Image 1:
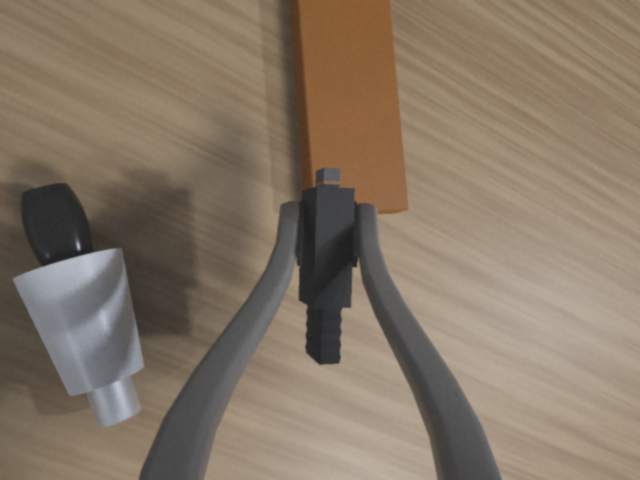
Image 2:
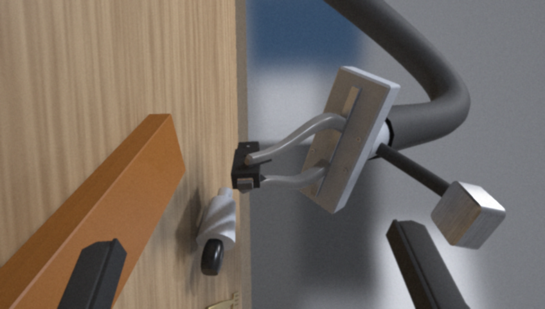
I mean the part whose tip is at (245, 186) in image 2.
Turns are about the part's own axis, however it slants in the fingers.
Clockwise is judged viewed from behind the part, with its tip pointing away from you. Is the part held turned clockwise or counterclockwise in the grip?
Clockwise
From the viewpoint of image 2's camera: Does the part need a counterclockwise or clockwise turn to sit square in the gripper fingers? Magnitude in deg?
Clockwise, 17°
